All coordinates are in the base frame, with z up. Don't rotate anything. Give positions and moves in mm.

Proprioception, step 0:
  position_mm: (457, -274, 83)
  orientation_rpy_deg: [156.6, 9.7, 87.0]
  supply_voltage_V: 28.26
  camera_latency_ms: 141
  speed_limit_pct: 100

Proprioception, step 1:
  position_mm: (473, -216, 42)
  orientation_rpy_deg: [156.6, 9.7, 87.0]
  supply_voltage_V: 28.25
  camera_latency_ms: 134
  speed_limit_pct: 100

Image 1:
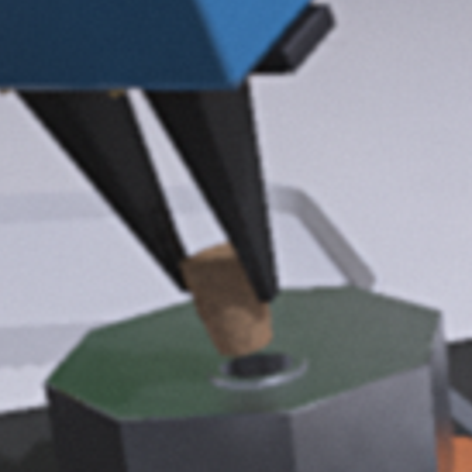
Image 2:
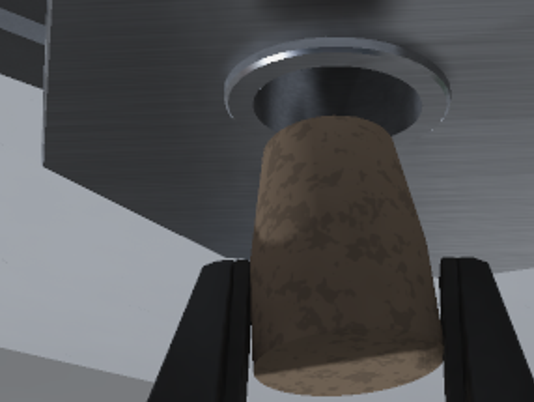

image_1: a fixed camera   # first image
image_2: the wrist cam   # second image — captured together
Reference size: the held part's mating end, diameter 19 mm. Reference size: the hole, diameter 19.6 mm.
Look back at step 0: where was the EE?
(457, -274, 83)

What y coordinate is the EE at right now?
-216 mm

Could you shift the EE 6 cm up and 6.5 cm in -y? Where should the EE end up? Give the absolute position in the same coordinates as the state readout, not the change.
(473, -281, 102)
